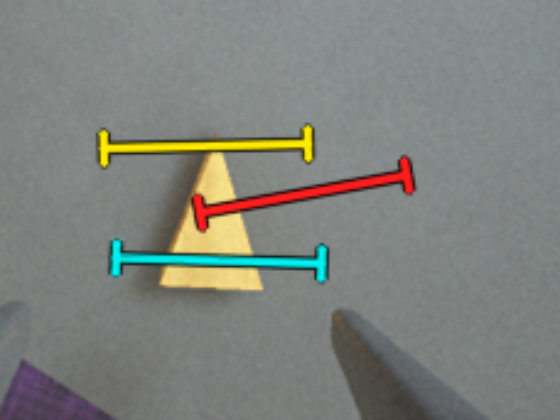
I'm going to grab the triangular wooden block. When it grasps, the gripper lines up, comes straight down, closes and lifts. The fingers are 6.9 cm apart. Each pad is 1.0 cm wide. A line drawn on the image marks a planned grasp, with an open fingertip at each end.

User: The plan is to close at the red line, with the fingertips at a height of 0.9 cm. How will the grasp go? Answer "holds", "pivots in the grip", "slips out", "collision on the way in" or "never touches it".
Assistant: collision on the way in
